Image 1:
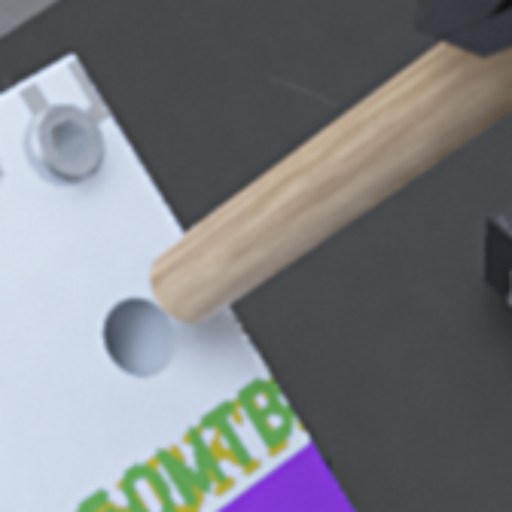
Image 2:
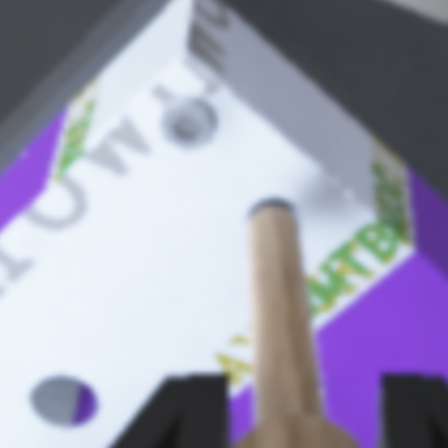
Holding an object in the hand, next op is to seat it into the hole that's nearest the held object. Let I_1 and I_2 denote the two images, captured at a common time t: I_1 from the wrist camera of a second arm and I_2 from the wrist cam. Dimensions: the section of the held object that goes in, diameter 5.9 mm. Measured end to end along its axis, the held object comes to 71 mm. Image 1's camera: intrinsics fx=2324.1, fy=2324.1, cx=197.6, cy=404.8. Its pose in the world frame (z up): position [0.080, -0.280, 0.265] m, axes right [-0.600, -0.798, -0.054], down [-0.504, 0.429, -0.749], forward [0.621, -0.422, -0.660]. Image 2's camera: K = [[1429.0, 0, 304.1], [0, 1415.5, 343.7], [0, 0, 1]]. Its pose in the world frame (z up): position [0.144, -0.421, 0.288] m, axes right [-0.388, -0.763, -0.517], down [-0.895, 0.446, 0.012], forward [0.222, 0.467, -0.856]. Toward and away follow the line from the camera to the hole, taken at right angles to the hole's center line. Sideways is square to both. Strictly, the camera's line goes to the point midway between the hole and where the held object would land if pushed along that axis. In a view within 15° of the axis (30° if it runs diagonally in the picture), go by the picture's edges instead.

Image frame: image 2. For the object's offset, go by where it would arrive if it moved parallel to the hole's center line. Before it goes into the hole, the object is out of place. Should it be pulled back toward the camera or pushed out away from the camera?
Pushed out
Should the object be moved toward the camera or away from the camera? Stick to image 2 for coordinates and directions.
away from the camera
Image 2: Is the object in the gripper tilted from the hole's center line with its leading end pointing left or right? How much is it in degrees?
3° left
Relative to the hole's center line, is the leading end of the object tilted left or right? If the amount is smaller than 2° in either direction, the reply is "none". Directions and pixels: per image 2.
Left
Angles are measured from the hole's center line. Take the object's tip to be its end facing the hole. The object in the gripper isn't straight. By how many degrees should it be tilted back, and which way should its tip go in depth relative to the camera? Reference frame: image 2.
10°, tip toward the camera
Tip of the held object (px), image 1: (184, 286)
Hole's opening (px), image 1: (139, 337)
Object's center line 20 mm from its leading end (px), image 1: (347, 169)
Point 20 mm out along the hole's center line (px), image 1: (275, 270)
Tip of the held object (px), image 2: (272, 232)
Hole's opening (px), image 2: (273, 220)
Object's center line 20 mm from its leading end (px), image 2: (280, 315)
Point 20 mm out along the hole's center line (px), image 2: (270, 328)
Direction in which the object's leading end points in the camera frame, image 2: [-0.06, -0.46, 0.89]
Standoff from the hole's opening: 6.3 mm
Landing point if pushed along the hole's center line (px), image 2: (273, 201)
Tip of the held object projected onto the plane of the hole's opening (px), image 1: (144, 306)
